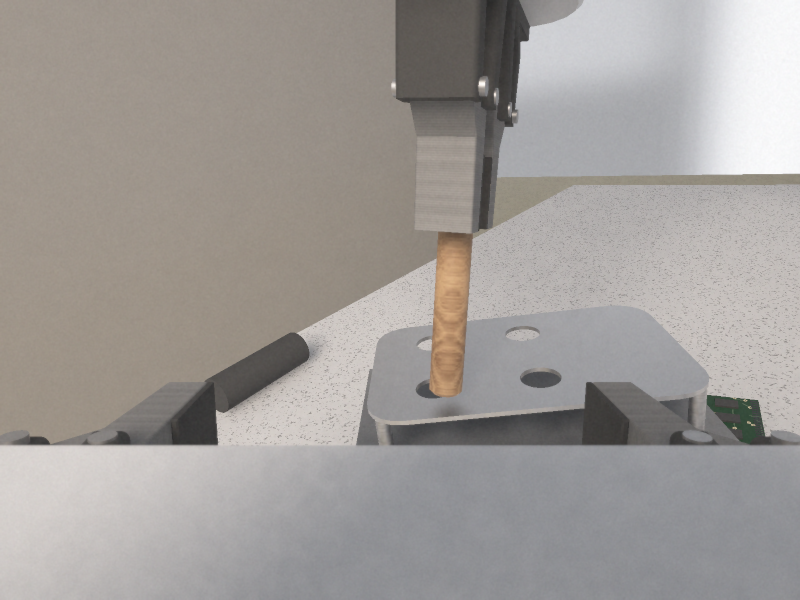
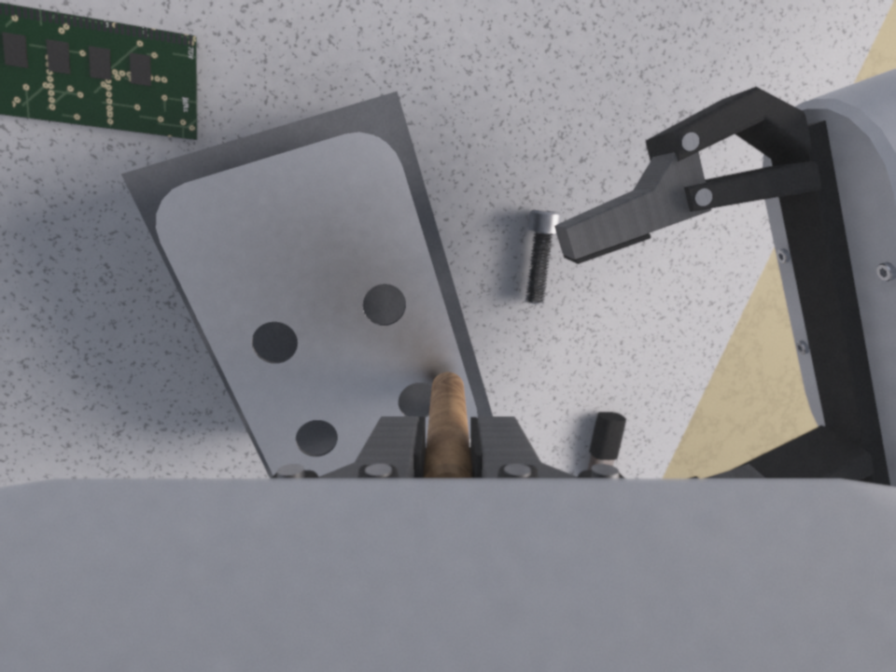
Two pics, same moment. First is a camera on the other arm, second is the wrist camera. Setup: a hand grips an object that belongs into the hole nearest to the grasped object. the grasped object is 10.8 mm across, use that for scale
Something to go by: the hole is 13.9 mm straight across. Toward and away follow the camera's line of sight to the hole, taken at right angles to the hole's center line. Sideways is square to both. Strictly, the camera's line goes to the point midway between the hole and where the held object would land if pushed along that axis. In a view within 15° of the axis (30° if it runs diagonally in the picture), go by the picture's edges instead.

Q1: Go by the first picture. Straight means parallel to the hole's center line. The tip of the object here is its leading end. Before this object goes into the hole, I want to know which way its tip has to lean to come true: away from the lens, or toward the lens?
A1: Away from the lens
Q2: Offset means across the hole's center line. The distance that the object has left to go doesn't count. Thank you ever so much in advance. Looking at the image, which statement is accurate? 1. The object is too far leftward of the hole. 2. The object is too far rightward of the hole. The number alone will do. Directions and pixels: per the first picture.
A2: 2
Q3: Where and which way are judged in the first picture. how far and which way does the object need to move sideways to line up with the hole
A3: 3.1 mm left
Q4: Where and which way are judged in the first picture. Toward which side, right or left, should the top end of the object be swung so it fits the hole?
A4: left
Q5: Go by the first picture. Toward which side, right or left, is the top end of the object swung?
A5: right
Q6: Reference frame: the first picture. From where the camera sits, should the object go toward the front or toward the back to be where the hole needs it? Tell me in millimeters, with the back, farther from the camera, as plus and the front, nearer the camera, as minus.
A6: +11.1 mm
